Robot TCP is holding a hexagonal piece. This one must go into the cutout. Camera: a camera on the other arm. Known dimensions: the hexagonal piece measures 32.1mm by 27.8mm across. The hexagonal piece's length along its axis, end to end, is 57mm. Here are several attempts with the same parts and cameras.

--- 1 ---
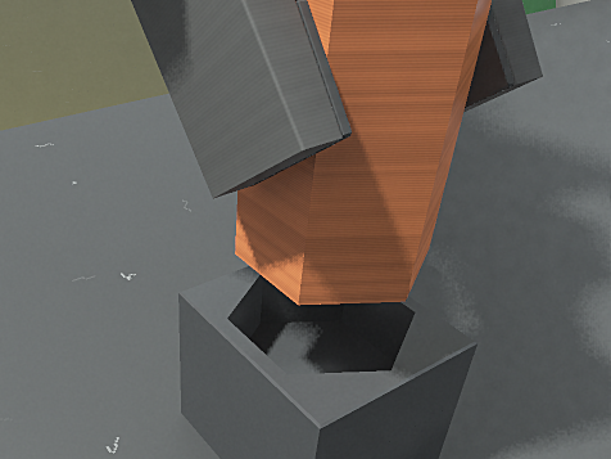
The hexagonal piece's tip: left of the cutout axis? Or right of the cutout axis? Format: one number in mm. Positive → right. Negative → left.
0.2
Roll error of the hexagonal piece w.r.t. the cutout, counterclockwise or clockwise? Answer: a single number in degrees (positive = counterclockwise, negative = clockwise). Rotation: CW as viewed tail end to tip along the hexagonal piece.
0.0
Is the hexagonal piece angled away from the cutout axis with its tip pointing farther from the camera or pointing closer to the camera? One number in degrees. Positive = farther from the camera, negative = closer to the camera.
0.0
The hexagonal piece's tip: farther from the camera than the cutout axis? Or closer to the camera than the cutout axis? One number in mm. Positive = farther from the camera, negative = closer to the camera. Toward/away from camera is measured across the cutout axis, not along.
-0.2
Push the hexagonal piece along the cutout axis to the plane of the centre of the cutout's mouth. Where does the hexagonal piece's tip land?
(323, 316)

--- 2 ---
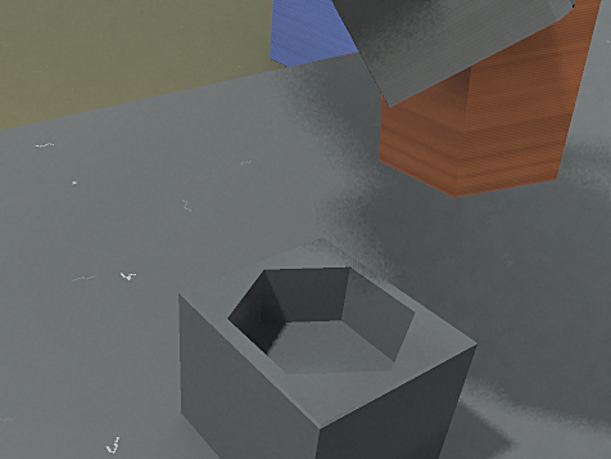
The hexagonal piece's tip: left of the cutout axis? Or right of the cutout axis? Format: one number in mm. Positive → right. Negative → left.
18.8
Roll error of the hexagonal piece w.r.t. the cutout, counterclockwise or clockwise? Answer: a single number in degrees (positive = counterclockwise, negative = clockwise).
1.8
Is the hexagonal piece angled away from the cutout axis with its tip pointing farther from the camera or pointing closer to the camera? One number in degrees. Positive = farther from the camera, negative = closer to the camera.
8.3
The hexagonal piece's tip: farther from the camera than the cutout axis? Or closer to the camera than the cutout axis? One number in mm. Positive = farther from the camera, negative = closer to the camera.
23.0
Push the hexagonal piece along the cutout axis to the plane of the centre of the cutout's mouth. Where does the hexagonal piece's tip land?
(439, 264)

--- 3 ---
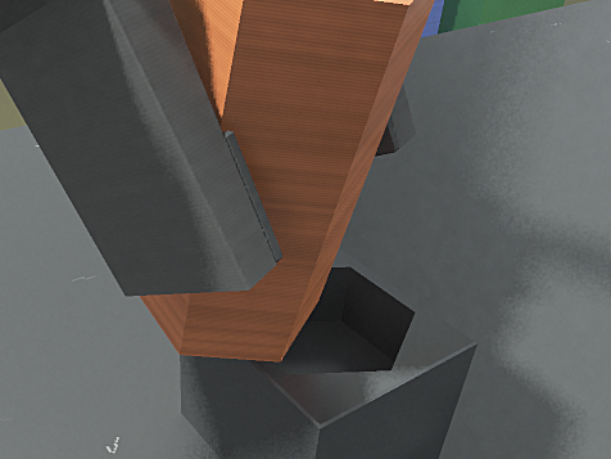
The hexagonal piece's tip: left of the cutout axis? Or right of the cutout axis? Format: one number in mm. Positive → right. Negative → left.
-16.6
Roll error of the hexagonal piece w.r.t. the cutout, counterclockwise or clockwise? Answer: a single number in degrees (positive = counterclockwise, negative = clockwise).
-1.7
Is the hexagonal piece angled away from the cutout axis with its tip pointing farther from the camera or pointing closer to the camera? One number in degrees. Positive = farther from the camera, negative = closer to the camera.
8.4
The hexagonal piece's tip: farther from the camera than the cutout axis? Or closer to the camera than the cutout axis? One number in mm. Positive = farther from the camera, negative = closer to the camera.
-3.3
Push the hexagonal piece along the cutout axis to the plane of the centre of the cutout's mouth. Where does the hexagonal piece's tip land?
(225, 318)

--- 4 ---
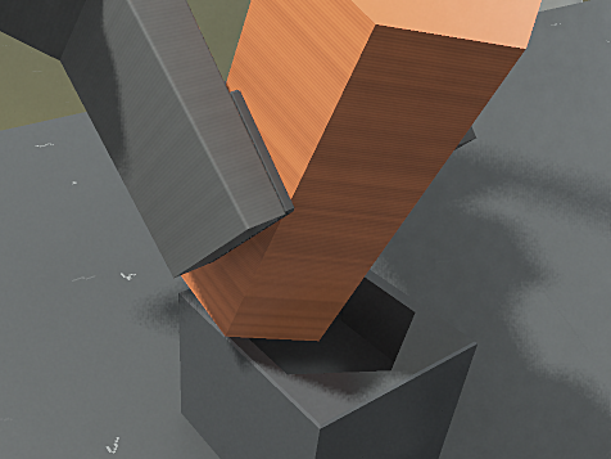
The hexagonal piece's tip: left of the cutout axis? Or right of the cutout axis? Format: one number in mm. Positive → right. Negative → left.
-11.1
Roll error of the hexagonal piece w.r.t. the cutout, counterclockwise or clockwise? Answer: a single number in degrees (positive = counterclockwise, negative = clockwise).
3.1
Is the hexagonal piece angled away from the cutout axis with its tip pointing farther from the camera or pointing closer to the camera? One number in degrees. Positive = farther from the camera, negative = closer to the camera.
15.8
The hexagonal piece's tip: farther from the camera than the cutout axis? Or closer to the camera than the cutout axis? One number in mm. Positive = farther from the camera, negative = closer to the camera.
1.7
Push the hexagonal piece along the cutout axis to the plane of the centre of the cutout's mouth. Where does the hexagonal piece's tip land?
(260, 303)
